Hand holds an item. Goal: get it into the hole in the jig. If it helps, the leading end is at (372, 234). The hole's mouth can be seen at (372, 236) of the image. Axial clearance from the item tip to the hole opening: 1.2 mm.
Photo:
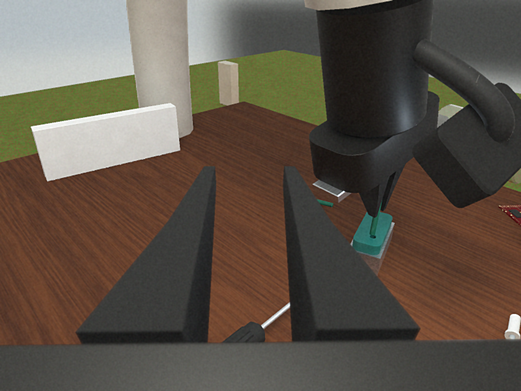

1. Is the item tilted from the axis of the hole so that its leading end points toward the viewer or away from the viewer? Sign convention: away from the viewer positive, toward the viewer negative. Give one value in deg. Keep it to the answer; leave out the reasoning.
-6
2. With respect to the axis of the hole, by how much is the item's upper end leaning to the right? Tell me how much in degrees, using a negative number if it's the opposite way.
2
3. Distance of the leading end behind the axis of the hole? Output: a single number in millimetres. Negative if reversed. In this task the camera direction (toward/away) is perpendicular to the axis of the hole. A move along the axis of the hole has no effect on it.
0.5
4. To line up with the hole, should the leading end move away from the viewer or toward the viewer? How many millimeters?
toward, 0.5 mm
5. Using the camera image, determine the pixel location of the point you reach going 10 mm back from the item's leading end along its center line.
(374, 223)
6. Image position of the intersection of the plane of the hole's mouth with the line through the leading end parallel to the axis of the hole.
(371, 235)
